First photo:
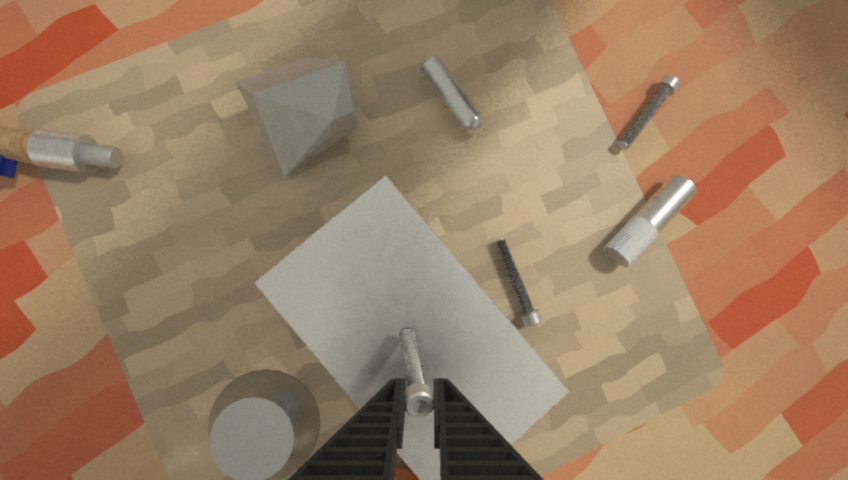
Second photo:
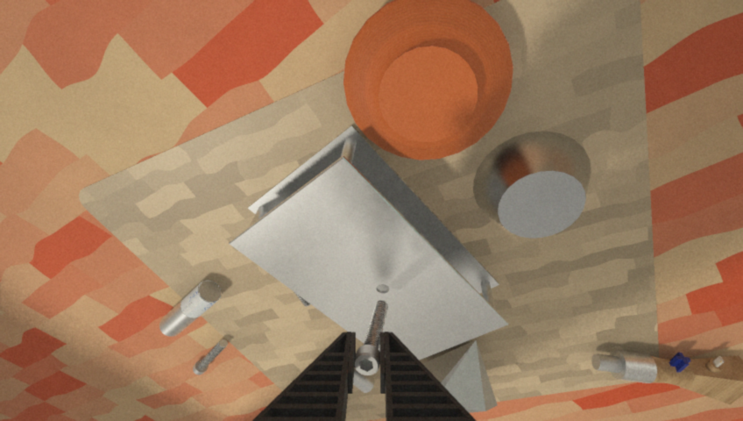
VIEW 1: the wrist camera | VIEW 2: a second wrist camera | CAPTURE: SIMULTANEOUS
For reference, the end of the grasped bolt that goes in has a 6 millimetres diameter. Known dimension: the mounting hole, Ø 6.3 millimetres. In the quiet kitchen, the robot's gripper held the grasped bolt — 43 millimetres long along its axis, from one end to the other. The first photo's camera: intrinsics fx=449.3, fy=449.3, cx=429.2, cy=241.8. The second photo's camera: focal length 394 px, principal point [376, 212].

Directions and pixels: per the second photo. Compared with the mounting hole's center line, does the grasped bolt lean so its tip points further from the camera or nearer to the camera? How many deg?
Further, 22.1 degrees
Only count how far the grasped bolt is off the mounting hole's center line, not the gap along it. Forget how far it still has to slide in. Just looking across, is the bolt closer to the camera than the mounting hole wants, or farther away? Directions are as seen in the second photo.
farther away
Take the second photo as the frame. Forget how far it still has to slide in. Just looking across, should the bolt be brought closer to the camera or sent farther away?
closer
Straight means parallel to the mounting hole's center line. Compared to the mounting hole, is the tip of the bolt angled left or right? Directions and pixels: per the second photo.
Right.
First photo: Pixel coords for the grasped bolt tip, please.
[407, 334]
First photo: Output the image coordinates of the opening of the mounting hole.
[406, 335]
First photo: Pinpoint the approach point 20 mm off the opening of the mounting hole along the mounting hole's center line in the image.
[407, 342]
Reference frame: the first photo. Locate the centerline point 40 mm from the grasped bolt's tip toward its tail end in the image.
[418, 400]
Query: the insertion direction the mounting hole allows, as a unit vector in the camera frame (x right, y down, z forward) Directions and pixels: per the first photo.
[-0.07, 0.07, 1.00]
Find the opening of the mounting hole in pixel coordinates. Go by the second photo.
[382, 288]
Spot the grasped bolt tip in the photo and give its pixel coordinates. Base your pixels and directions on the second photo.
[381, 305]
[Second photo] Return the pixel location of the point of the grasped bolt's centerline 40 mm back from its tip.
[367, 359]
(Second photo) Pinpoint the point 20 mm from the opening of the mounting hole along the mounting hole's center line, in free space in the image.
[380, 324]
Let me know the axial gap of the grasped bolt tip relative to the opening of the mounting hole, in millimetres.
9 mm
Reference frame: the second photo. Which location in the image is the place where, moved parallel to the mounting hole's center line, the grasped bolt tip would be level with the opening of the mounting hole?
[382, 290]
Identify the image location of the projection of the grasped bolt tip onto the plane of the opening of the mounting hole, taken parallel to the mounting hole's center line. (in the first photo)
[406, 332]
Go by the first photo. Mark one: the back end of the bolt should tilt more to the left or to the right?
left
